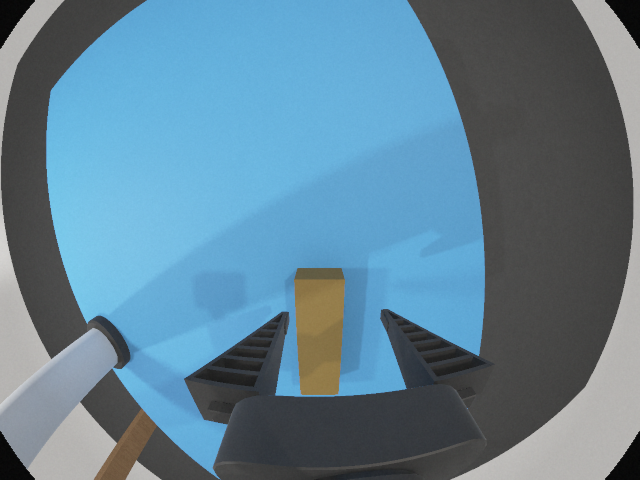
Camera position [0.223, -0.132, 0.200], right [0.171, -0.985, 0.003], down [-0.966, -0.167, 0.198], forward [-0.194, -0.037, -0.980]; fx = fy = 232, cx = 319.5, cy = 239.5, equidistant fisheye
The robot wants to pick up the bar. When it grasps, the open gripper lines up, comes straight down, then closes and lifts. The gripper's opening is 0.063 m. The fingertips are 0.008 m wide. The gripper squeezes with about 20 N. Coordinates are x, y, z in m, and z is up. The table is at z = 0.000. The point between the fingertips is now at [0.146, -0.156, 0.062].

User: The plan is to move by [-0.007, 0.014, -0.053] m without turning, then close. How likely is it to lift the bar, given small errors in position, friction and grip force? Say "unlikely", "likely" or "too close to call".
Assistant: likely

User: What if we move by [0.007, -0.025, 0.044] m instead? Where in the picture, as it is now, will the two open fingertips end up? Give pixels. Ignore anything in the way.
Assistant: [330, 354] and [442, 342]

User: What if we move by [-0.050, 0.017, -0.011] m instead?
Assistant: [264, 355] and [341, 356]
